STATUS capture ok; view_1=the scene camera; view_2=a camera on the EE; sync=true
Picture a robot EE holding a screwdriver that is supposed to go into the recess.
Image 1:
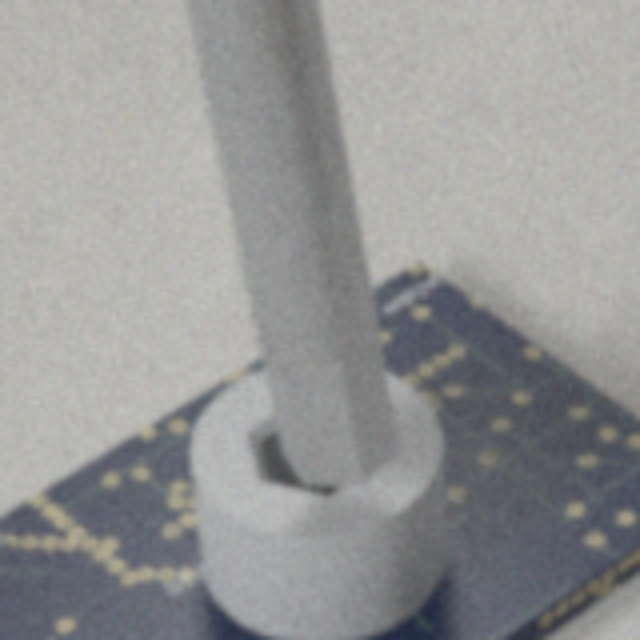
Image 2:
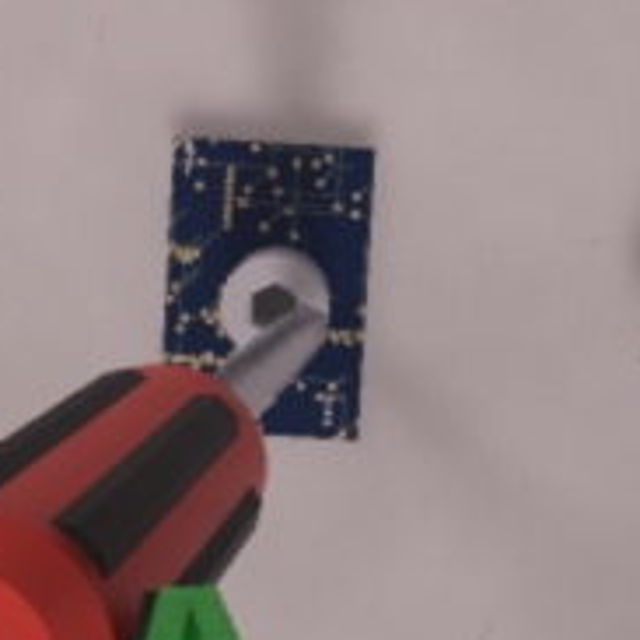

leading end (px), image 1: [342, 457]
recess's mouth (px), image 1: [316, 445]
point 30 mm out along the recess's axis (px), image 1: [290, 64]
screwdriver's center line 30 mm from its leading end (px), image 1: [259, 39]
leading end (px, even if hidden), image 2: [305, 326]
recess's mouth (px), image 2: [274, 308]
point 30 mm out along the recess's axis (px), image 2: [261, 345]
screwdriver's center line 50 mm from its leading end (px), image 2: [226, 404]
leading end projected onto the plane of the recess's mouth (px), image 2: [305, 322]
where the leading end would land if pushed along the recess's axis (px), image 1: [345, 498]
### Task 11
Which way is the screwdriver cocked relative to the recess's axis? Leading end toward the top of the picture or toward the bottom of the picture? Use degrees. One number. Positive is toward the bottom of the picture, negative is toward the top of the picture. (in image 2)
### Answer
-1
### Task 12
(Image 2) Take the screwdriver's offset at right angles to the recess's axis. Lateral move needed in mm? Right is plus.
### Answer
-4.6 mm
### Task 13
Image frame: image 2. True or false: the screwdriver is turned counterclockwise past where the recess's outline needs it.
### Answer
True
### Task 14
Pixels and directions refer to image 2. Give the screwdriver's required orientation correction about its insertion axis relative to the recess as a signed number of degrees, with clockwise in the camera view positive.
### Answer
11°
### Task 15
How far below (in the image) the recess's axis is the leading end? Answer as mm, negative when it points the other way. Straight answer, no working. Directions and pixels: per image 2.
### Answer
2.0
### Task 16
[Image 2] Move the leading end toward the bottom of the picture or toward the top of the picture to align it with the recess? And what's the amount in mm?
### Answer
up, 2.0 mm
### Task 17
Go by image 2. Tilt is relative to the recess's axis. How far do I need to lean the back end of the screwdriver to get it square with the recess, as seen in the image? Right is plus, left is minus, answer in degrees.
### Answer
8°
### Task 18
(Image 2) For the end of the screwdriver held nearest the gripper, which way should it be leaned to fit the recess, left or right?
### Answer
right
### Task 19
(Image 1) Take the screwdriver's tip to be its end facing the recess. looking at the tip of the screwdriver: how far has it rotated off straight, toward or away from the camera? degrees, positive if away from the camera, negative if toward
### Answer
-6°
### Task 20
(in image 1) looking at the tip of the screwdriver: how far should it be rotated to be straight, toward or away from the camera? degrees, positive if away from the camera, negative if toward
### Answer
+6°
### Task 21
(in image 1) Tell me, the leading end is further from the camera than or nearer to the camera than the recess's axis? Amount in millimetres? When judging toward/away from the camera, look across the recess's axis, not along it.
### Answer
nearer, 4.8 mm
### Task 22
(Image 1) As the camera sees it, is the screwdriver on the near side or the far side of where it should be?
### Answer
the near side
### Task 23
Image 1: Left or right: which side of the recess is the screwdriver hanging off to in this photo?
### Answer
right
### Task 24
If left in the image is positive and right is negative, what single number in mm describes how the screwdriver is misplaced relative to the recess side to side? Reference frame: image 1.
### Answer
-1.6 mm
